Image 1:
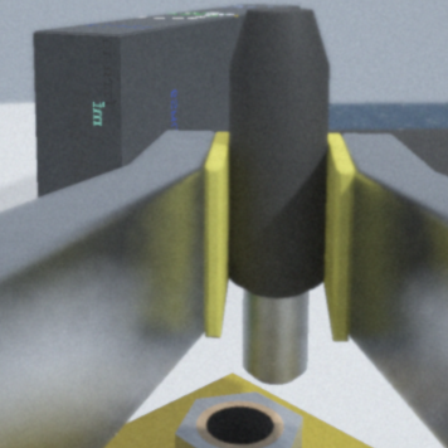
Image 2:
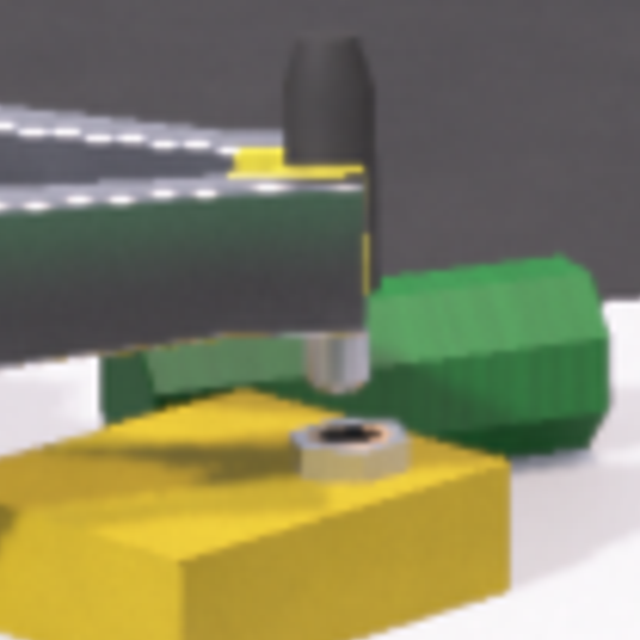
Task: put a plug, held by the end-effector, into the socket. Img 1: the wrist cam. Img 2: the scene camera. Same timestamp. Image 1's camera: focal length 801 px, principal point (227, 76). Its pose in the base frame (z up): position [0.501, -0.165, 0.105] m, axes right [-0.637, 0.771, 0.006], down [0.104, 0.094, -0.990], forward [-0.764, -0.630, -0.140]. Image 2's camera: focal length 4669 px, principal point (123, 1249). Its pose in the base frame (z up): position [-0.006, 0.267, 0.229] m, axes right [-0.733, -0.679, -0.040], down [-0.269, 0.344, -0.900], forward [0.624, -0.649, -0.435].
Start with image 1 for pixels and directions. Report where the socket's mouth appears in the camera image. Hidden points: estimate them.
(239, 425)
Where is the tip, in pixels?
(274, 373)
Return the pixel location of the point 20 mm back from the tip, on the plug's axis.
(276, 231)
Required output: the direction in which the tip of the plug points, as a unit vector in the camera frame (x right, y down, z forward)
[-0.01, 0.99, 0.15]
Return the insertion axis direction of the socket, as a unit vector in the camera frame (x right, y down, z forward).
[-0.01, 0.99, 0.14]
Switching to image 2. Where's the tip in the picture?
(337, 386)
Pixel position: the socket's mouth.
(349, 435)
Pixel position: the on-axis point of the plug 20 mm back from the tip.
(333, 246)
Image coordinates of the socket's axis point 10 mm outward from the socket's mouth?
(347, 366)
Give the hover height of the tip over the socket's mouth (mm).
8
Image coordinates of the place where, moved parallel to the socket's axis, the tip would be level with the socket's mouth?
(338, 444)
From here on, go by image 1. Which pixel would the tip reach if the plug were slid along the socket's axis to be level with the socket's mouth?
(273, 431)
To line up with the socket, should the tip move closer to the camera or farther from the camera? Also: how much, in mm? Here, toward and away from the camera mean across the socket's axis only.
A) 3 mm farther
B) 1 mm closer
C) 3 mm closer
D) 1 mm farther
D
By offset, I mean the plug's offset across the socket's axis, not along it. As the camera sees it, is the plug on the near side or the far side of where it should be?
the near side
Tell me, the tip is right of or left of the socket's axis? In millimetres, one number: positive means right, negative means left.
5
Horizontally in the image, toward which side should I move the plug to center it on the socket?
The left.
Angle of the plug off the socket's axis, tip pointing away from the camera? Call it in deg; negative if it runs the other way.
1
